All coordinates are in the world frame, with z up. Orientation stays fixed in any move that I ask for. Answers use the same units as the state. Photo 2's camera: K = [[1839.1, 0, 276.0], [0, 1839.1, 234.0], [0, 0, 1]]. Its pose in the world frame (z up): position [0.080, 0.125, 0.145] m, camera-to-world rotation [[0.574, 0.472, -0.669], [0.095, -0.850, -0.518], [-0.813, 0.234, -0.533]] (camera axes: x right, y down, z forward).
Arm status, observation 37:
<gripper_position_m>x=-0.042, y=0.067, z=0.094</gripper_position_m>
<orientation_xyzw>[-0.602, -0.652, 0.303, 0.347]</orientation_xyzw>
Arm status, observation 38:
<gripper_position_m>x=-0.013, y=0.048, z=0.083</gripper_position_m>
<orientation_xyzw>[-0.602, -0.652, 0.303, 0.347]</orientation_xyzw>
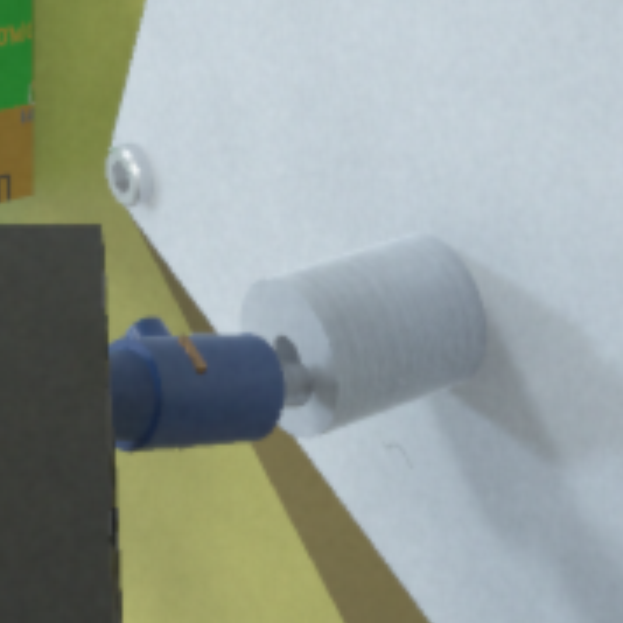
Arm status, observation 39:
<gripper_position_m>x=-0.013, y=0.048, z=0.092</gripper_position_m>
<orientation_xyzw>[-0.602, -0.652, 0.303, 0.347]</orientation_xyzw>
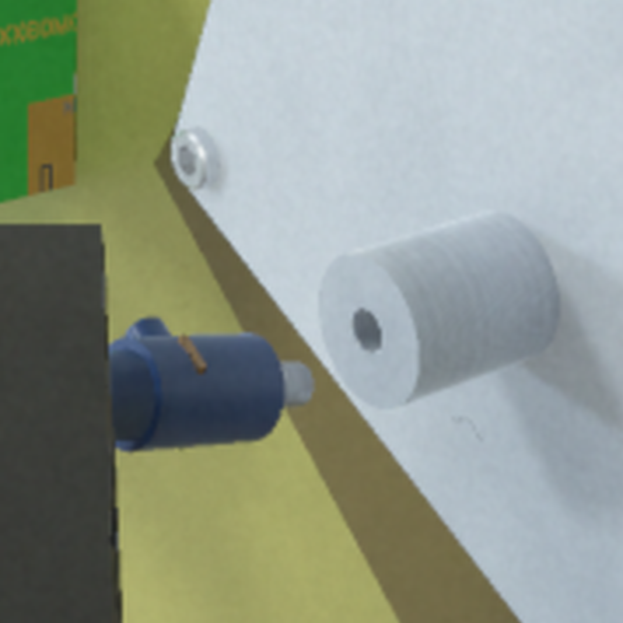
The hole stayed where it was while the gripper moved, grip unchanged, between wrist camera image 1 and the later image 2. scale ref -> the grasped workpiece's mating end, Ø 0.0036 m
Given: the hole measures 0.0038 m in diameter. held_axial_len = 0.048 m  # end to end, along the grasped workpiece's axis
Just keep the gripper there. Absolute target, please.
x=-0.013, y=0.048, z=0.092
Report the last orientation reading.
[-0.602, -0.652, 0.303, 0.347]
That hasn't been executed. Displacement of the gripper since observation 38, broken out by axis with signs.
x=0.000, y=0.000, z=0.009
